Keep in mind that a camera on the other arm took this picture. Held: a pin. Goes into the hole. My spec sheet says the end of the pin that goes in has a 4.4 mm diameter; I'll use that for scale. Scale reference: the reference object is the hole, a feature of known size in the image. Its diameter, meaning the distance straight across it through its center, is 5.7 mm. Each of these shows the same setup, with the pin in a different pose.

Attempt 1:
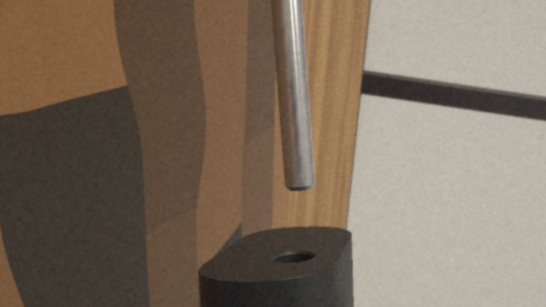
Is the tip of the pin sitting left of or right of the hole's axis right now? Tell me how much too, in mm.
Right, 1.3 mm

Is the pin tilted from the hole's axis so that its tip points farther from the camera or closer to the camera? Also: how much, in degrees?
Closer, 1°

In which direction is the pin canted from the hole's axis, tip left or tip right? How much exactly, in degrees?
Right, 2°

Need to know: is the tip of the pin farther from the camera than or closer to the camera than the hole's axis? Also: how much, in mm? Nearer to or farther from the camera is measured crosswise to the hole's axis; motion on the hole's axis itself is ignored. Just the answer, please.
Farther, 0.5 mm
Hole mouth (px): (293, 256)
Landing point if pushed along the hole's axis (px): (303, 255)
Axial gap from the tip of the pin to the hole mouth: 9.9 mm

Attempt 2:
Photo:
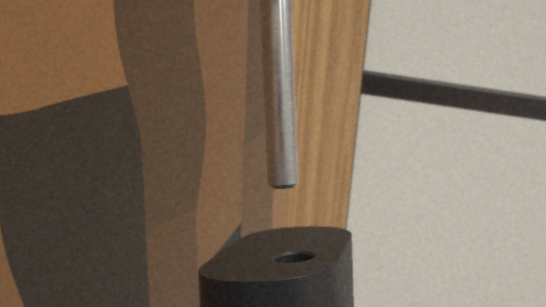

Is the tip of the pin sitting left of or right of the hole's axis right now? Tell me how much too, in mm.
Left, 1.1 mm

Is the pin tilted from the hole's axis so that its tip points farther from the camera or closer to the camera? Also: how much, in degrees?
0°

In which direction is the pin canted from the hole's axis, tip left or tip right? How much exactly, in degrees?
0°

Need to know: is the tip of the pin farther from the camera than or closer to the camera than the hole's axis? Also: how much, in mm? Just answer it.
Farther, 2.0 mm
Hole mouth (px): (293, 256)
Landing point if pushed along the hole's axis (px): (286, 253)
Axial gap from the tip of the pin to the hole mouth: 10.1 mm

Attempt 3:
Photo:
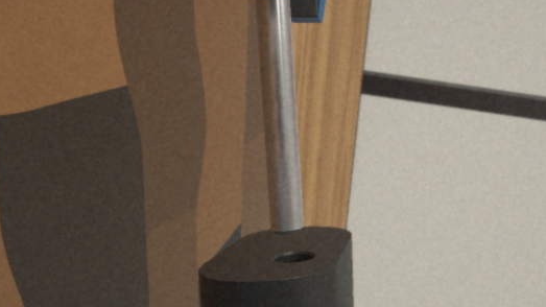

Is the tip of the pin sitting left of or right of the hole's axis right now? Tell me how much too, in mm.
Left, 0.7 mm

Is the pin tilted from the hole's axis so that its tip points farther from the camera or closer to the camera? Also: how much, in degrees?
0°

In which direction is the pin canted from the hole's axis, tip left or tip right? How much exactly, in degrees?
Right, 1°

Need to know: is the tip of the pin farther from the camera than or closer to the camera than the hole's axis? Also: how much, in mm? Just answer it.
Closer, 4.4 mm
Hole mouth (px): (293, 256)
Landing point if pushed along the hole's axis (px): (288, 265)
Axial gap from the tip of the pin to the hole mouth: 4.7 mm

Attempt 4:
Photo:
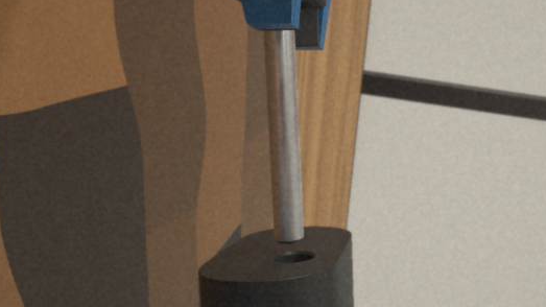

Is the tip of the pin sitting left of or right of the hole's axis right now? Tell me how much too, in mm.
Left, 0.6 mm

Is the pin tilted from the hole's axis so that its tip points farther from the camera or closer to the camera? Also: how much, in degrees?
Farther, 1°

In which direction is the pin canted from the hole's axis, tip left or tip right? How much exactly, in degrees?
0°

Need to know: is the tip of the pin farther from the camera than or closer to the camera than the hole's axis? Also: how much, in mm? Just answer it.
Farther, 3.0 mm
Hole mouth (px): (293, 256)
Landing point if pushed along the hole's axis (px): (289, 252)
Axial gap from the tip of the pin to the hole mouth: 1.6 mm

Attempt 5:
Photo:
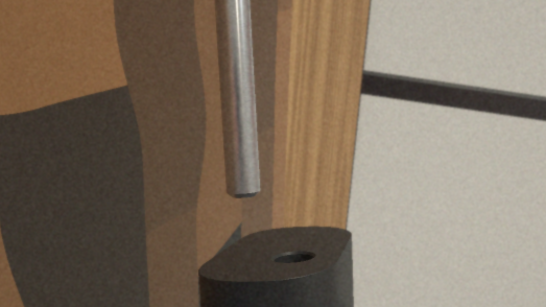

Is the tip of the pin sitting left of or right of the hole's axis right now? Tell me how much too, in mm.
Left, 6.5 mm

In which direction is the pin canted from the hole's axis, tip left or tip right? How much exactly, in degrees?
Right, 1°

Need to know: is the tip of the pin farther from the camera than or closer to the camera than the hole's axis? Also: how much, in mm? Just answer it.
Closer, 2.4 mm
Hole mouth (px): (293, 256)
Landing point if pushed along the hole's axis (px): (247, 265)
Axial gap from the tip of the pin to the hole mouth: 9.8 mm

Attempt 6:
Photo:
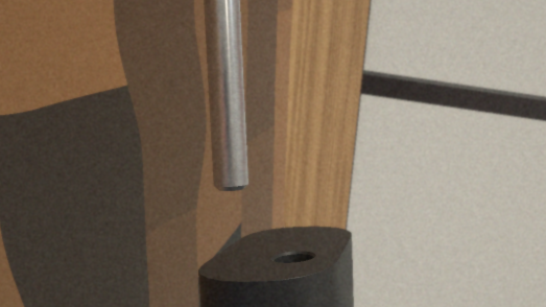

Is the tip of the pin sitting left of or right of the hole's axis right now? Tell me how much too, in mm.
Left, 8.0 mm

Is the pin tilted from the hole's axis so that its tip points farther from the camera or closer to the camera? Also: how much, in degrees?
0°

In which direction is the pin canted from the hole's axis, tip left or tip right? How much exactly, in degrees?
0°

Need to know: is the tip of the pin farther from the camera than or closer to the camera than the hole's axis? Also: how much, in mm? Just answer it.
Closer, 3.1 mm
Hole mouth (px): (293, 256)
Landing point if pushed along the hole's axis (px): (235, 268)
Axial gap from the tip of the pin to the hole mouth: 10.9 mm

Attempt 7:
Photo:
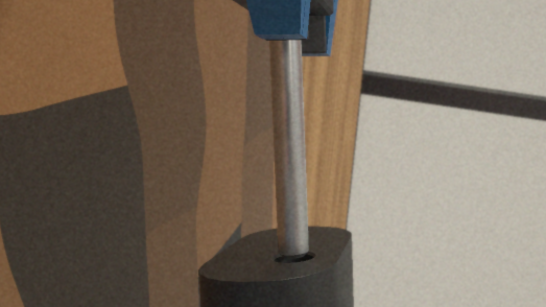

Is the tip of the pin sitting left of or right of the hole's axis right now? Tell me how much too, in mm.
0.0 mm

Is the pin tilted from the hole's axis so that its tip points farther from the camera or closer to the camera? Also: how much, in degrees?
0°

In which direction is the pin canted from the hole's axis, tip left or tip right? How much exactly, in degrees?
0°

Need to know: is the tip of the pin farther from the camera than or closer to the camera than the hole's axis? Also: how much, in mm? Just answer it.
0.0 mm
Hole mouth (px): (293, 256)
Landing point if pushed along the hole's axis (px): (293, 256)
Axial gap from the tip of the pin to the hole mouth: 0.1 mm

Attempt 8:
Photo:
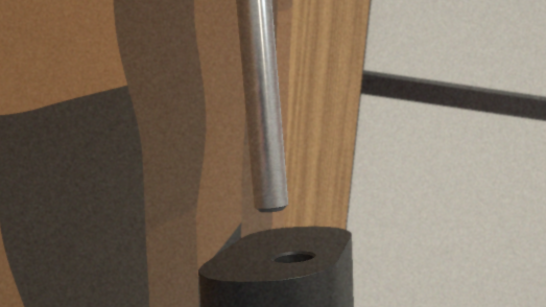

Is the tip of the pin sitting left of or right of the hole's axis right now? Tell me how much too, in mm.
Left, 2.7 mm

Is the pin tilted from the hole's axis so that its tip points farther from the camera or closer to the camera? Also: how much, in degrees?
Closer, 1°

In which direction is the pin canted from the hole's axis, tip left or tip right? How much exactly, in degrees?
Right, 2°

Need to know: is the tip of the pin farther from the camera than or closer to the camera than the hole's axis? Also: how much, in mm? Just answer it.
Closer, 5.8 mm
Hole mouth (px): (293, 256)
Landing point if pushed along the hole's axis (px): (274, 269)
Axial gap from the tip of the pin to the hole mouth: 8.1 mm
